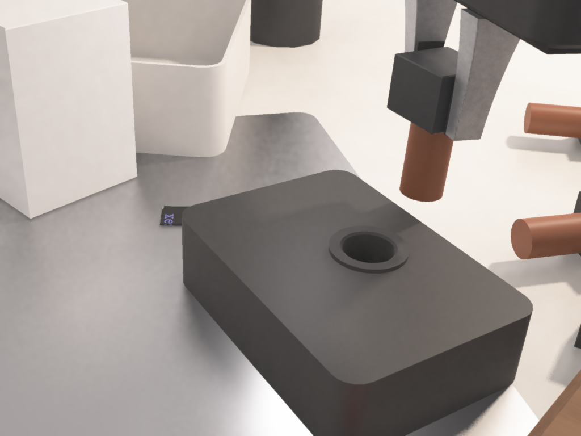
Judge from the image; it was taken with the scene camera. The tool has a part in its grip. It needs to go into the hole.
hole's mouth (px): x=368, y=246
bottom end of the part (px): x=421, y=191
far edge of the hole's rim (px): x=371, y=233
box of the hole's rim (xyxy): [342, 232, 395, 261]
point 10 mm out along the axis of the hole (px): x=371, y=225
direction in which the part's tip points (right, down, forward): [-0.08, 0.86, 0.50]

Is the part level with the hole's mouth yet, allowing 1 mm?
no
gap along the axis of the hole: 5.6 mm
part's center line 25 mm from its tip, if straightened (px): x=429, y=138
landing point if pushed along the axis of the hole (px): x=419, y=202

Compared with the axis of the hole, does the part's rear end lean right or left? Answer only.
right

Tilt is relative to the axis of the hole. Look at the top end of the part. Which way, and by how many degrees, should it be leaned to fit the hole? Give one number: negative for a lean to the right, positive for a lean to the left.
+2°

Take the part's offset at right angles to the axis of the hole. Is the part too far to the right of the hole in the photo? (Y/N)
Y

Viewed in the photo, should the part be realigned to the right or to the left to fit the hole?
Left

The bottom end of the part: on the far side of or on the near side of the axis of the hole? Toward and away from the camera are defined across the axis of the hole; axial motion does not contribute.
far side
